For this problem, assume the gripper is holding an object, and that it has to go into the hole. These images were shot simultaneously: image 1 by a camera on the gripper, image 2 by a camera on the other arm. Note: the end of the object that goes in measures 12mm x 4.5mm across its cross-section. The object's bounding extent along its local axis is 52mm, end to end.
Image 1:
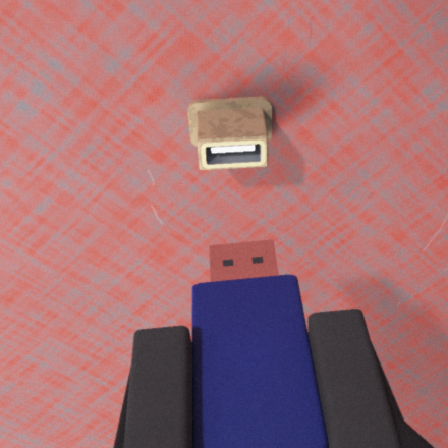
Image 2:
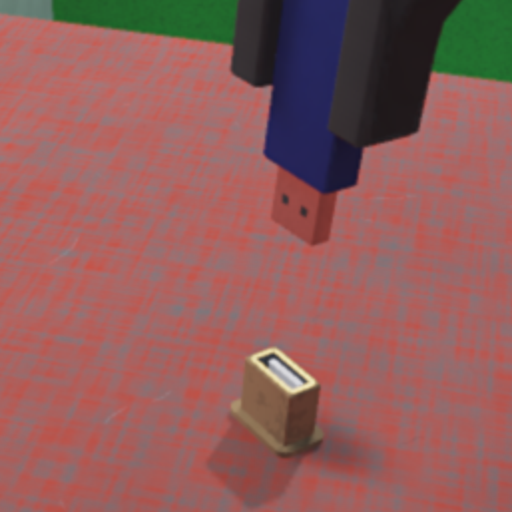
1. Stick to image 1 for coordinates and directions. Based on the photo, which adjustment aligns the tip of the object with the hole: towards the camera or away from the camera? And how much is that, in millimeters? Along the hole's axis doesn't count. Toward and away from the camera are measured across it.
0.0 mm
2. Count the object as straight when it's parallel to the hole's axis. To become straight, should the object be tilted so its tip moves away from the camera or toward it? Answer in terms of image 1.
It should be tilted so its tip moves toward the camera.
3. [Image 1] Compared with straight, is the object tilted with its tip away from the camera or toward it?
It's tilted with its tip away from the camera.
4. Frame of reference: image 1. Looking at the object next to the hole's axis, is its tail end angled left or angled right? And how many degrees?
right, 0.2°
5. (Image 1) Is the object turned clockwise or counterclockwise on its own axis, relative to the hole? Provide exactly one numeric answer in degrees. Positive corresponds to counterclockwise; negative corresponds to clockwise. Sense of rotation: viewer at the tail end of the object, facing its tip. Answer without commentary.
2.2
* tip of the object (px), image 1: (241, 251)
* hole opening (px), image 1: (233, 154)
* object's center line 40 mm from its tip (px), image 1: (258, 428)
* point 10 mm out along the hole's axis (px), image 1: (235, 180)
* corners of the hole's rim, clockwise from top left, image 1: (204, 146), (260, 143), (261, 161), (206, 165)
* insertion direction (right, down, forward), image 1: [-0.07, -0.65, 0.76]
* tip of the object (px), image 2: (299, 230)
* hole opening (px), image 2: (282, 370)
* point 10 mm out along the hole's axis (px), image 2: (287, 329)
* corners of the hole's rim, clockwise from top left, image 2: (254, 358), (273, 351), (311, 382), (291, 390)
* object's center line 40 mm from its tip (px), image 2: (333, 17)
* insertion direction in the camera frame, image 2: [-0.05, 0.77, 0.64]
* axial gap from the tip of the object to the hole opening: 32.6 mm
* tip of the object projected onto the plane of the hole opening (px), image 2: (282, 370)
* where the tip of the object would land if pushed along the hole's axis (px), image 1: (233, 154)
